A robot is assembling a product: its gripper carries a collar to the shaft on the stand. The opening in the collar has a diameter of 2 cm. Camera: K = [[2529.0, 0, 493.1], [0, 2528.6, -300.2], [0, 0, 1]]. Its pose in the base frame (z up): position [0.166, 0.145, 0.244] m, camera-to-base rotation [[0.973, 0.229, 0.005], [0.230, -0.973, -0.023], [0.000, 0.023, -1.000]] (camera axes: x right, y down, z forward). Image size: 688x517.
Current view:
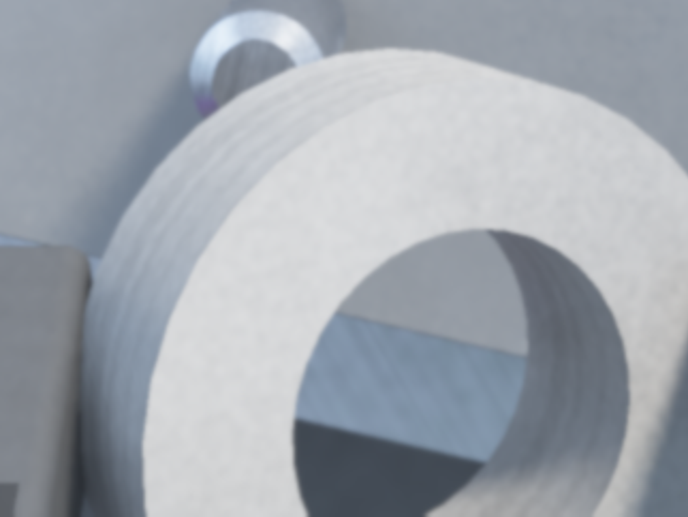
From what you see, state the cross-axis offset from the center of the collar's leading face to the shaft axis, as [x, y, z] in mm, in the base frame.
[-12.1, 7.1, 0.0]
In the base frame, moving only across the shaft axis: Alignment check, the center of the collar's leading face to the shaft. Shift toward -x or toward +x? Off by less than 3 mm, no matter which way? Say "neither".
-x
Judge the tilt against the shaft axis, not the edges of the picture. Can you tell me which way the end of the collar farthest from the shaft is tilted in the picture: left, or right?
Right
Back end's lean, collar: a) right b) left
a
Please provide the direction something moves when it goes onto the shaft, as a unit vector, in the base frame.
[0.00, 0.00, -1.00]
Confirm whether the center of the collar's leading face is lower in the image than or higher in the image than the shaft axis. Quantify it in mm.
Lower, 9.7 mm
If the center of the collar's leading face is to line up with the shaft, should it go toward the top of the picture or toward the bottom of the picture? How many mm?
Up, 9.7 mm
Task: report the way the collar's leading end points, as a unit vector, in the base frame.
[-0.43, -0.12, -0.90]
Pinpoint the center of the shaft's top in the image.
(255, 82)
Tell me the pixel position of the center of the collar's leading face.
(373, 361)
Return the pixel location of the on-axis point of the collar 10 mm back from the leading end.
(447, 405)
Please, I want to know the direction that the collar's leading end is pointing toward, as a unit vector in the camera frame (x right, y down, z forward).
[-0.45, 0.00, 0.90]
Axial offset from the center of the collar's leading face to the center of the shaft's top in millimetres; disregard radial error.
Can't tell exactly when looking along the axis: roughly 22 to 42 mm. A look from the side would help.
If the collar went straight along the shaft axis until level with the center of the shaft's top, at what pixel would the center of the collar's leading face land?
(397, 217)
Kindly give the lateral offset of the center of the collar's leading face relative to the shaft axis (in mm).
14.1 mm
